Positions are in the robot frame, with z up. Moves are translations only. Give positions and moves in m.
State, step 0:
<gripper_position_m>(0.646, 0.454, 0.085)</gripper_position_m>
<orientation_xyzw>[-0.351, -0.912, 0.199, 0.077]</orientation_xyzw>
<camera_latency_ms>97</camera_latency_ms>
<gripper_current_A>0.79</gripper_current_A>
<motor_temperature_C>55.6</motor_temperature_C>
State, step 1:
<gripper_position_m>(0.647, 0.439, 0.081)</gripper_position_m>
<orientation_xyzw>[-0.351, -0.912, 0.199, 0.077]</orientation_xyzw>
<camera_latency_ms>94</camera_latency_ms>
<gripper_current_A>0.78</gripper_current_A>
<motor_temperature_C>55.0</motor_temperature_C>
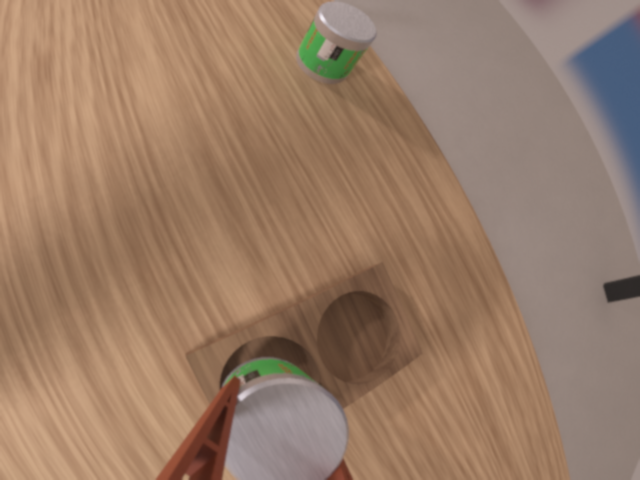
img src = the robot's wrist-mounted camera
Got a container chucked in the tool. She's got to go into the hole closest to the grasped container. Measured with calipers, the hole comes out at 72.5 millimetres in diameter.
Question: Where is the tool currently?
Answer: (0.647, 0.439, 0.081)
